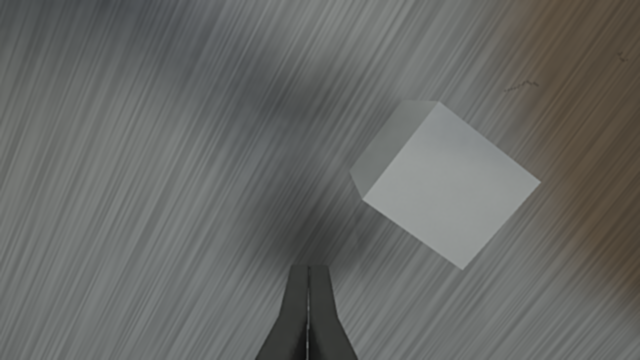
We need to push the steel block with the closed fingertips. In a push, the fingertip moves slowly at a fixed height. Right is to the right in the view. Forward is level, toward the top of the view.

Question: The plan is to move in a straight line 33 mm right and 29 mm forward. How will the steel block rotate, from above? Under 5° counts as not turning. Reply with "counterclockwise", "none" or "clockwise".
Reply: counterclockwise

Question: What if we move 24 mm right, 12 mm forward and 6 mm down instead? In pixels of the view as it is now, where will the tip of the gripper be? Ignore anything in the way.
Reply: (383, 249)
